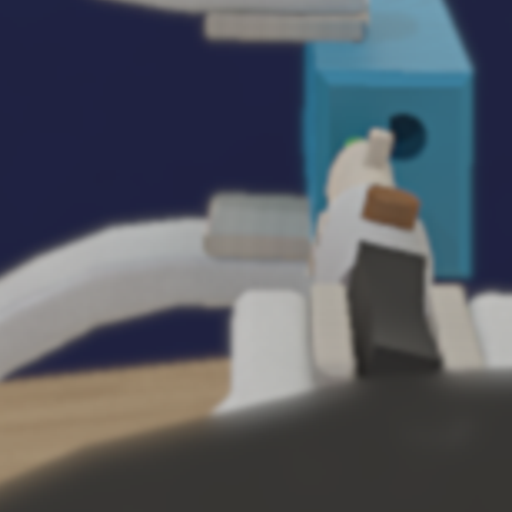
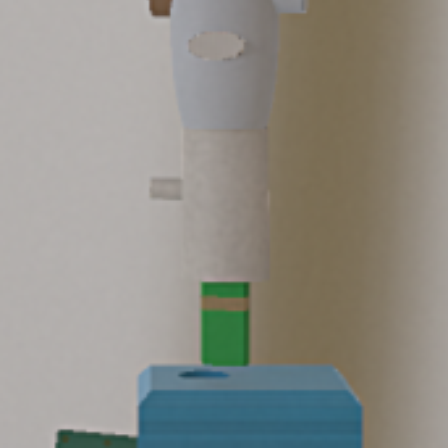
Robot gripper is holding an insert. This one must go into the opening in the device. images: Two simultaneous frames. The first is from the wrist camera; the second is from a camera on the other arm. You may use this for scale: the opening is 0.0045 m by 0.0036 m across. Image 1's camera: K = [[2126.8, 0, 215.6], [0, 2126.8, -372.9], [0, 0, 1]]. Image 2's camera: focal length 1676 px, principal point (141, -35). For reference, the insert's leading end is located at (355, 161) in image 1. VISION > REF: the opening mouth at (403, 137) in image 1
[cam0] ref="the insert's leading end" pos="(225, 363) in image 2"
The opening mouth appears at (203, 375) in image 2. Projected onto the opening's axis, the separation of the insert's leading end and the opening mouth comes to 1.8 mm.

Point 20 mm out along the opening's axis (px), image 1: (419, 202)
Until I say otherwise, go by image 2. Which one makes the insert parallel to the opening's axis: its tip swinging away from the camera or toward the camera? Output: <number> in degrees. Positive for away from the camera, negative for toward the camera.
0
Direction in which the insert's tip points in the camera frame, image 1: [0.02, -0.02, 1.00]
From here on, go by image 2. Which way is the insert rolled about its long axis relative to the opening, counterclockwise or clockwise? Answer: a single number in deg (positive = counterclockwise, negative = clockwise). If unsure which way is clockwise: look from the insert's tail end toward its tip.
-13
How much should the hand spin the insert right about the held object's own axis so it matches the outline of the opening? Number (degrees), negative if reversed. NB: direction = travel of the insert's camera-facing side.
13
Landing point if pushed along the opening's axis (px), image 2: (225, 384)
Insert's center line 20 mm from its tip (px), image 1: (366, 229)
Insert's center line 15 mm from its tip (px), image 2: (225, 186)
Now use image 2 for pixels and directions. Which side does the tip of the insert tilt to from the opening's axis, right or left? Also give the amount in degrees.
0°
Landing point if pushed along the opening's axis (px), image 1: (354, 155)
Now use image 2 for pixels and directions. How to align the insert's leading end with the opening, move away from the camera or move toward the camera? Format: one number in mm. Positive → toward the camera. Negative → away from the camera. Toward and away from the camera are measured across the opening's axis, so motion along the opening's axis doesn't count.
-4.3
